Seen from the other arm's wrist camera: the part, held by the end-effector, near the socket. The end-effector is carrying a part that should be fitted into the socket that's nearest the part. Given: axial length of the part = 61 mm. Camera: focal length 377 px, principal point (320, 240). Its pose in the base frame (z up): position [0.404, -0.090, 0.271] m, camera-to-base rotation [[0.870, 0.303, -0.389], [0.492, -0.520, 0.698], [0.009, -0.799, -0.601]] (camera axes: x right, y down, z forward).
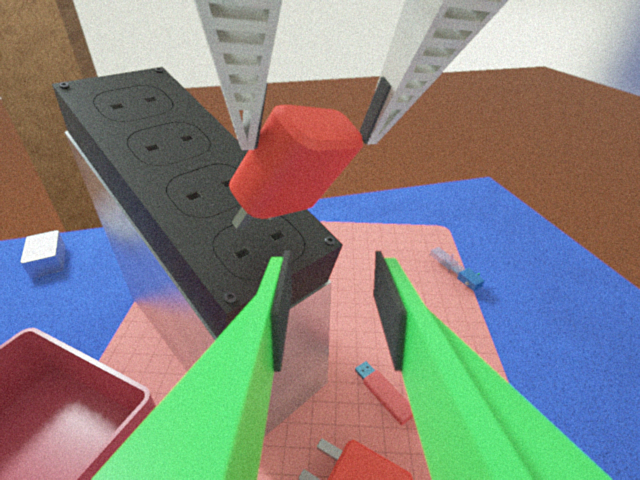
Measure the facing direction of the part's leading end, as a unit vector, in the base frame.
[-0.52, -0.18, -0.83]

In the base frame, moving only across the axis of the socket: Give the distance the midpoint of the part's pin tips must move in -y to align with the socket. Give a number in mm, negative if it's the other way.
0.1

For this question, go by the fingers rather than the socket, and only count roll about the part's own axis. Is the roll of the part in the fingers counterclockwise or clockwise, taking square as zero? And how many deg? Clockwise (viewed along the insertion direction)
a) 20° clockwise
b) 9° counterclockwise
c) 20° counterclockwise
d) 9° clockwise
c

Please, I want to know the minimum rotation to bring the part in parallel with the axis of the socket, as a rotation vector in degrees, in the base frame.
[14, -16, -6]

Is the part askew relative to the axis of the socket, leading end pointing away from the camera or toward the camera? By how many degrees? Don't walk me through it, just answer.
Toward, 5°

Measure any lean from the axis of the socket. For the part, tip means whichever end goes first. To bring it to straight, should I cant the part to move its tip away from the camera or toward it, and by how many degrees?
Tip away from the camera, 5°

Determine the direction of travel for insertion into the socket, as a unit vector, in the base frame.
[-0.28, 0.09, -0.96]

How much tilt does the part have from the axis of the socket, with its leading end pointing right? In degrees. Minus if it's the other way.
-21

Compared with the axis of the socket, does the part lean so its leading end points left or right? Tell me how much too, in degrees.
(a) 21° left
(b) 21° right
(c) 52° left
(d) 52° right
a

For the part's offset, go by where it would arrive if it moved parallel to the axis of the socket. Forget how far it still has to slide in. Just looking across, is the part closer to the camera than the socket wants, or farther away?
farther away

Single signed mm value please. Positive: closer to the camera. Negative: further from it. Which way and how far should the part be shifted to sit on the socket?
2.5
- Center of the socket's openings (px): (260, 243)
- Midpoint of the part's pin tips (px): (255, 220)
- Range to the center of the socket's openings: 19.7 cm
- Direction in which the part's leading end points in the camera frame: [-0.55, 0.60, 0.58]
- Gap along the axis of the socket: 14.1 mm
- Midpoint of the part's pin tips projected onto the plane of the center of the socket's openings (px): (253, 239)
